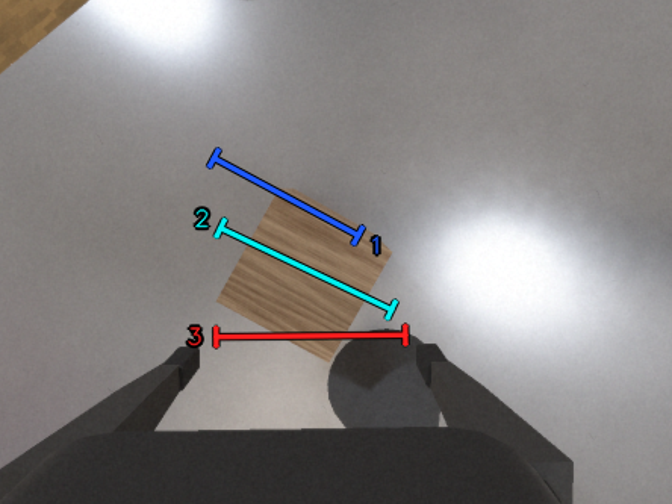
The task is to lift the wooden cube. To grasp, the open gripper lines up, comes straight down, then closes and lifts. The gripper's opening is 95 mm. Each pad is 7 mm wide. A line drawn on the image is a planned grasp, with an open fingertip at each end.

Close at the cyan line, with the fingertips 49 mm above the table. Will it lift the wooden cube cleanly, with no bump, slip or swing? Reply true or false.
true
